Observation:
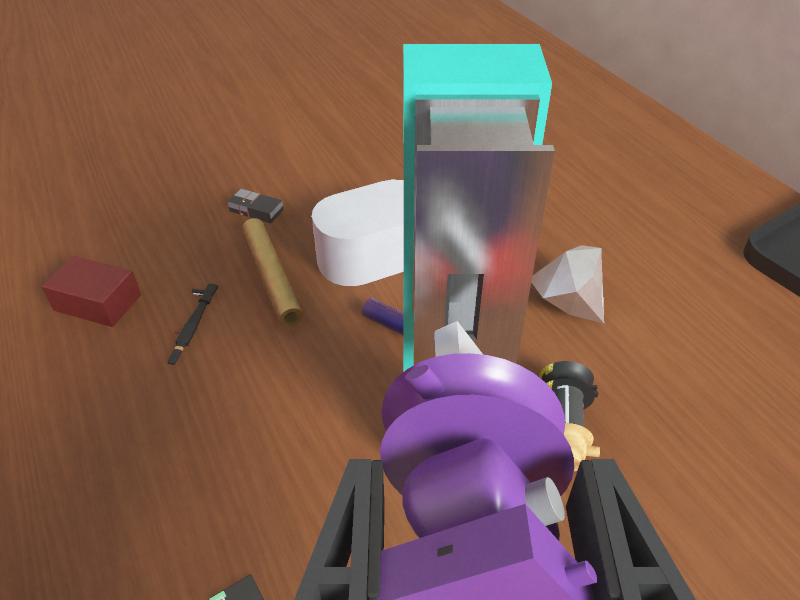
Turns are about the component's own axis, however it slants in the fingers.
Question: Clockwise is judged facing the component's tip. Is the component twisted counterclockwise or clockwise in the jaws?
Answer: clockwise
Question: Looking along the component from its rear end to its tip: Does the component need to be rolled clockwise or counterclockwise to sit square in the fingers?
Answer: clockwise
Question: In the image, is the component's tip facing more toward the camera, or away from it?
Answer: away
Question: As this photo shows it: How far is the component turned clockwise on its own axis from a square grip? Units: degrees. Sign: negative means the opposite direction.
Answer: -32
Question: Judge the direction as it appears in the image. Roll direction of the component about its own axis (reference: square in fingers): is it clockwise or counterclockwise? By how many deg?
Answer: counterclockwise, 32°
